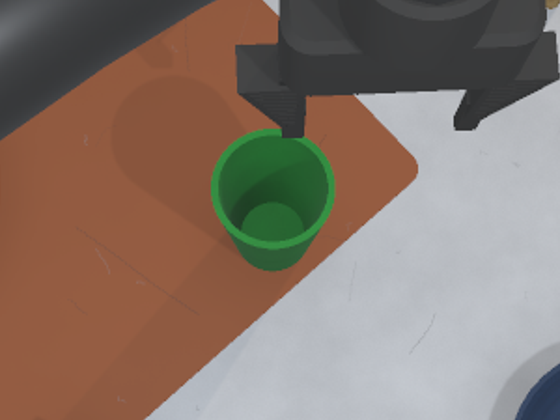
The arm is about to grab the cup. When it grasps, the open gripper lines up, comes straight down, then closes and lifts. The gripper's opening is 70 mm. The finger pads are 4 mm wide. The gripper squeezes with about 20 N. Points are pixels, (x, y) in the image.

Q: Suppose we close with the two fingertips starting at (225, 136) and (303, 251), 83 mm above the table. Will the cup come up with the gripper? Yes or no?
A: Yes
